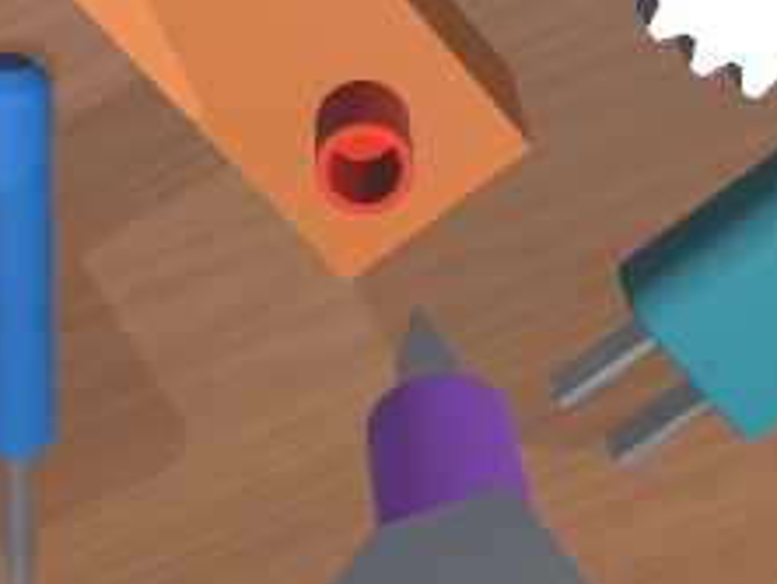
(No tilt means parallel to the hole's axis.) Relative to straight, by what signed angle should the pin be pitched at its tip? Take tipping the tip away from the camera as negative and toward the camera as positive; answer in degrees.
-6°
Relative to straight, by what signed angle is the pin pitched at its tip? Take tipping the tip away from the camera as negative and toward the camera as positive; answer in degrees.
+6°
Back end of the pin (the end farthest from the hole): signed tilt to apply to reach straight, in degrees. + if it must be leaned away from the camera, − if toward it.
-6°
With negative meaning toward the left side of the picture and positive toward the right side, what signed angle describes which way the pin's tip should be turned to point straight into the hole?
+3°
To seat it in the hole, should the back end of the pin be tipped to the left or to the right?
left
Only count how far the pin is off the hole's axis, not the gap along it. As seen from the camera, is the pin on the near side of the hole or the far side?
far
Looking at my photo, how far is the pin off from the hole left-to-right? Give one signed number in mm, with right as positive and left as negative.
+4.0 mm
